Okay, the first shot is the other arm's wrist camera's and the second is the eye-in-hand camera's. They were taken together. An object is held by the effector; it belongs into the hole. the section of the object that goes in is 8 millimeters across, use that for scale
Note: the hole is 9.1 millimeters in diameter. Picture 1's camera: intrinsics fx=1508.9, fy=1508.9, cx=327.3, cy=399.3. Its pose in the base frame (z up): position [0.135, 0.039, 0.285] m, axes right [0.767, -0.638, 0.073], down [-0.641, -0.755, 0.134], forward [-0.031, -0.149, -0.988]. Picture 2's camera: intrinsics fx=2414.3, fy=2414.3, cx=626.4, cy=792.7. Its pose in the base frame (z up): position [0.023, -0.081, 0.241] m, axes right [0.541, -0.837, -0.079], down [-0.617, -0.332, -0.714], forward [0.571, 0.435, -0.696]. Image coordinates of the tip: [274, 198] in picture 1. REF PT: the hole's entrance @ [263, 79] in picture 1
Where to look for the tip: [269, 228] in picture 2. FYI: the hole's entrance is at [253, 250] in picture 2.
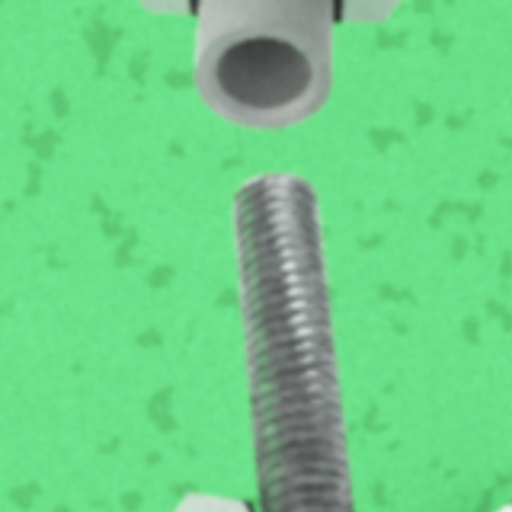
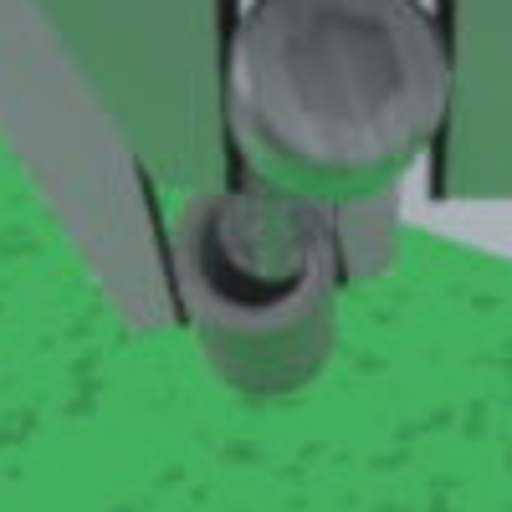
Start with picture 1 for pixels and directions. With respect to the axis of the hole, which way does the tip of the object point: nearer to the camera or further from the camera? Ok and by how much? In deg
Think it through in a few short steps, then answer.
Tip at [274, 198]
30 mm back along its center line: [304, 489]
If it were straight, that would be at [267, 480]
The difference has a component of 10.4 px further from the camera
At about 6.54 px/mm, that's 10.4 / 6.54 = 1.6 mm
Its rear end leans asin(1.6 / 30) = 3° that way, so its tip points nearer to the camera
Answer: nearer, 3 degrees

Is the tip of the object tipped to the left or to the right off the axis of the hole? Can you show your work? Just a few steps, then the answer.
Tip at [274, 198]
30 mm back along its center line: [304, 489]
If it were straight, that would be at [267, 480]
The difference has a component of 38.3 px to the right
At about 12.51 px/mm, that's 38.3 / 12.51 = 3.1 mm
Its rear end leans asin(3.1 / 30) = 6° that way, so its tip points to the left
Answer: left

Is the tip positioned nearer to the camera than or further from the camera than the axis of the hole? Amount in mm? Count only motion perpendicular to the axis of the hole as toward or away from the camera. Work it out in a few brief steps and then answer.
Tip at [274, 198], hole at [263, 79]
Gap along the axis ≈ 13.7 mm
Pushed straight in, it lands at [277, 91]
Its miss has a component of 11.6 px further from the camera
Scale that way ≈ 7.75 px/mm
Offset = 11.6 / 7.75 = 1.5 mm
Answer: further, 1.5 mm

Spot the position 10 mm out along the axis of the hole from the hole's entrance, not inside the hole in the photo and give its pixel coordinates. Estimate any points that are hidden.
[261, 156]

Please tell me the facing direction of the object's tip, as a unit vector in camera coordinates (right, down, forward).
[-0.10, -0.85, 0.52]

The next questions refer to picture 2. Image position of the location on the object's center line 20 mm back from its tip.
[295, 171]

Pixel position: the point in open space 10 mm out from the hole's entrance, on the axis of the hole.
[249, 223]

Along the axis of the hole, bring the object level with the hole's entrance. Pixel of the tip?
[274, 264]
